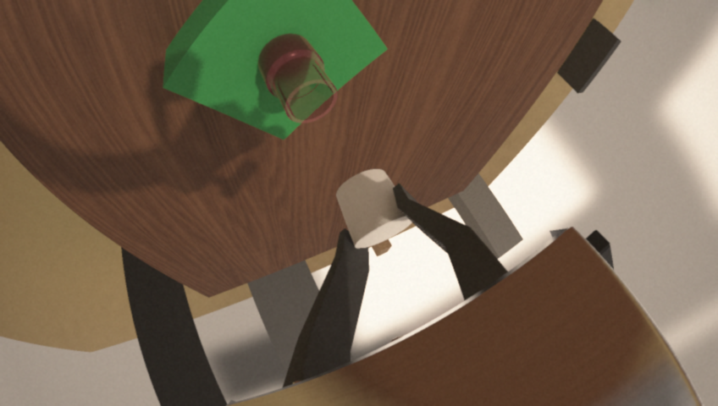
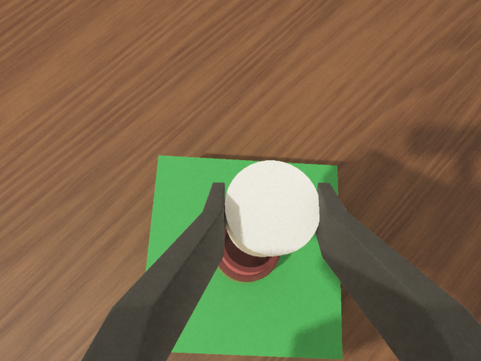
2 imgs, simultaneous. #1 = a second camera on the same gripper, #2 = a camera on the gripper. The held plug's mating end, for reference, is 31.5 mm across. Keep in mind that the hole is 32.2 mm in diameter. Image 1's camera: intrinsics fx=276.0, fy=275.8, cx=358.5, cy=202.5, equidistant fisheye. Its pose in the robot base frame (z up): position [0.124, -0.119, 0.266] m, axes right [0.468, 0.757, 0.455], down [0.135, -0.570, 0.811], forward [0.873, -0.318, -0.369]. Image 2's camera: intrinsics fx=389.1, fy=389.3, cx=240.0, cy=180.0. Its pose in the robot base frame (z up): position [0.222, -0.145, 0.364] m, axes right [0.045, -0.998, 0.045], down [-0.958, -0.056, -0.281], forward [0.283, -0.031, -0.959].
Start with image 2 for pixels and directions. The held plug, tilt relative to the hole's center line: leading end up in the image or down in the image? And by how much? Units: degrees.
0 deg
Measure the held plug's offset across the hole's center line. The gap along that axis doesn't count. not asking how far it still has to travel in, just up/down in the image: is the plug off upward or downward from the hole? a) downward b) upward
a
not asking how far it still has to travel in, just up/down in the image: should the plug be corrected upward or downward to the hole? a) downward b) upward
b
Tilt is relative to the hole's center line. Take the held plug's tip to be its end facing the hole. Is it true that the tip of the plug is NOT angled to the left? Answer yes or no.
no
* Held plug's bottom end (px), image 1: (361, 185)
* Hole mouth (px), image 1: (311, 102)
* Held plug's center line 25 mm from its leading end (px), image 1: (382, 226)
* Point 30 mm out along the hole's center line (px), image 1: (329, 131)
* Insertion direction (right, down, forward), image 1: [-0.45, -0.81, 0.37]
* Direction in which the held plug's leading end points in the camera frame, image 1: [-0.41, -0.84, 0.35]
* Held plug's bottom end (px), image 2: (260, 221)
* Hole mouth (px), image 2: (250, 239)
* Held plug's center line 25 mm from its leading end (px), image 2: (271, 208)
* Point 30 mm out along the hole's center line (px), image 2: (254, 232)
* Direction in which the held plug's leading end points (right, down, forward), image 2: [-0.10, 0.28, 0.96]
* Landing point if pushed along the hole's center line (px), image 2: (249, 243)
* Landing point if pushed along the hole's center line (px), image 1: (310, 100)
